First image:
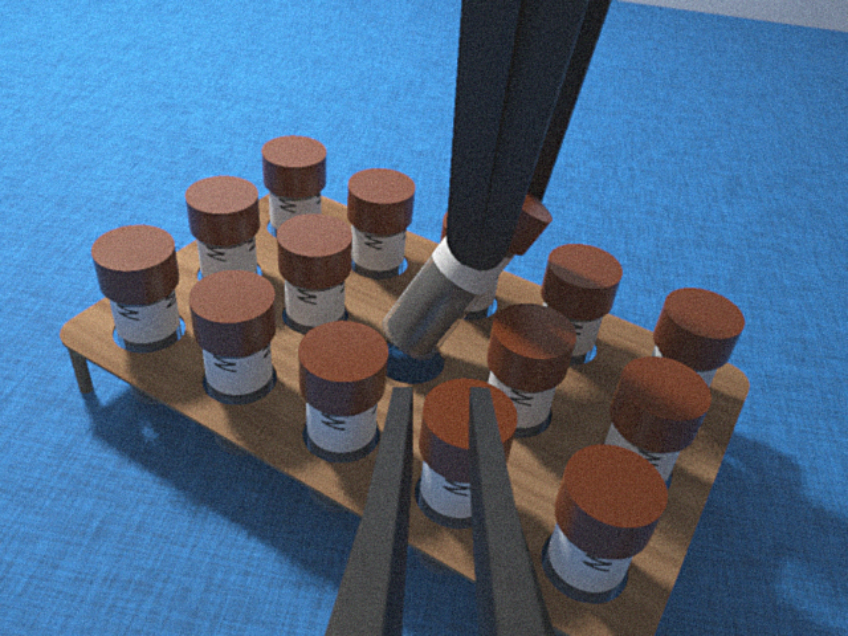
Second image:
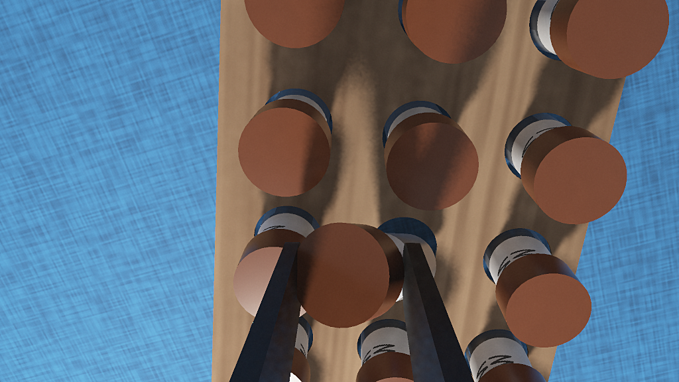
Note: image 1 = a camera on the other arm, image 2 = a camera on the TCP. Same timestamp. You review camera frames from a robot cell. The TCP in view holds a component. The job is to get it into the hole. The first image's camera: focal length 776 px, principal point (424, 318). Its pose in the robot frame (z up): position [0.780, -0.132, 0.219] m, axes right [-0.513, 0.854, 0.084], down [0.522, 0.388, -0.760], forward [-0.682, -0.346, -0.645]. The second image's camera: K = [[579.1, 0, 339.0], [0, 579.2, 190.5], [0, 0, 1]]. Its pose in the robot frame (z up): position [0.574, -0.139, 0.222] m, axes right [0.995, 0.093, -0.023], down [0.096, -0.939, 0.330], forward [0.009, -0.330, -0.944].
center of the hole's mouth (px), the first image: (410, 359)
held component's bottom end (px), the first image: (406, 339)
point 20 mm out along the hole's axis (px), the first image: (414, 316)
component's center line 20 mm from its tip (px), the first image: (439, 298)
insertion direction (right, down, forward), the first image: [-0.08, 0.76, 0.64]
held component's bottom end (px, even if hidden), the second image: (406, 264)
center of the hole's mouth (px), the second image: (402, 248)
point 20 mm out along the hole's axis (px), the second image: (407, 274)
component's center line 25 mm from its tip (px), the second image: (385, 267)
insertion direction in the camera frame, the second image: [0.02, -0.33, 0.94]
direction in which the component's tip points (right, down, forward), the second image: [0.36, 0.08, 0.93]
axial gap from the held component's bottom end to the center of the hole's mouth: 9.0 mm
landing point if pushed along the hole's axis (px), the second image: (404, 253)
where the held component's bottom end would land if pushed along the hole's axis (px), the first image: (404, 358)

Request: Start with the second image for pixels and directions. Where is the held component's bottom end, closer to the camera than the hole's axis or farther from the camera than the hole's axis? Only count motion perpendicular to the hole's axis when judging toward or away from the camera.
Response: farther

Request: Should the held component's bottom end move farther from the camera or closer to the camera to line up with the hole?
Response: closer

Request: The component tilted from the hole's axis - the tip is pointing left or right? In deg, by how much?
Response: 15 deg right

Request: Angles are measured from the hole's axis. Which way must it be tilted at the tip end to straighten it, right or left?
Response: left

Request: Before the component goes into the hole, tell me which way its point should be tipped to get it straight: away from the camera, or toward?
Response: Toward

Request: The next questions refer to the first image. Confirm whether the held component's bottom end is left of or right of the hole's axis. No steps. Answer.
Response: left

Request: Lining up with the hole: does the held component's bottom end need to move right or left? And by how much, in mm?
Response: 2.0 mm right
